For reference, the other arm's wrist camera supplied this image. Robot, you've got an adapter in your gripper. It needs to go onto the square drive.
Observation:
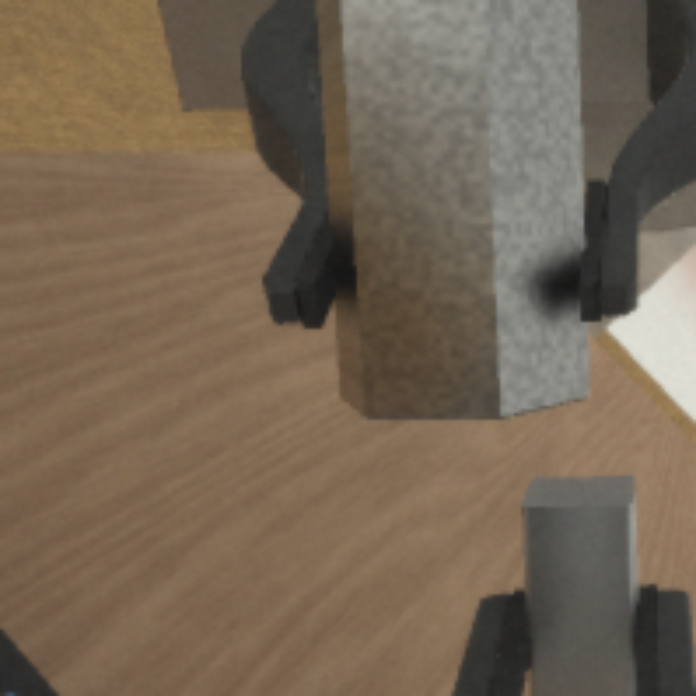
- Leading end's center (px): (464, 400)
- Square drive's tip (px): (580, 490)
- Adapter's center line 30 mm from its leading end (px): (447, 47)
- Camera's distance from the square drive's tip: 11.3 cm
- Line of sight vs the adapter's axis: 81°
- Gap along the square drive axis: 0.83 cm
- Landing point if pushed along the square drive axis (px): (469, 491)
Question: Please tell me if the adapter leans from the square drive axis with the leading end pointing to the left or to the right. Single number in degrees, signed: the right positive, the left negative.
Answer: 0
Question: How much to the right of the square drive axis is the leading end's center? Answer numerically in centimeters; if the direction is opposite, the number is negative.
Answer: -0.97
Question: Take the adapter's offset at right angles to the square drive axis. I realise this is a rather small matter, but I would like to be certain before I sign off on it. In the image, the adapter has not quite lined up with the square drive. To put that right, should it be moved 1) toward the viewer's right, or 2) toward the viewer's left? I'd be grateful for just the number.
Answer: 1
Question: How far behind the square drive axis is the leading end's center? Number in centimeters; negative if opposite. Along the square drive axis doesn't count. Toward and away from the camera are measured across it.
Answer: 0.18
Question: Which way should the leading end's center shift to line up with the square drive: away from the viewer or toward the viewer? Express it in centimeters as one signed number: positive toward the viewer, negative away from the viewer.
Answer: 0.18
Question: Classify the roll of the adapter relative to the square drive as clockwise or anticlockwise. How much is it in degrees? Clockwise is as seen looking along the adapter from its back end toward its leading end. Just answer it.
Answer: Anticlockwise, 24°
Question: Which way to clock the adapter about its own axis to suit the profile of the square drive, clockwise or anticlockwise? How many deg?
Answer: Clockwise, 24°
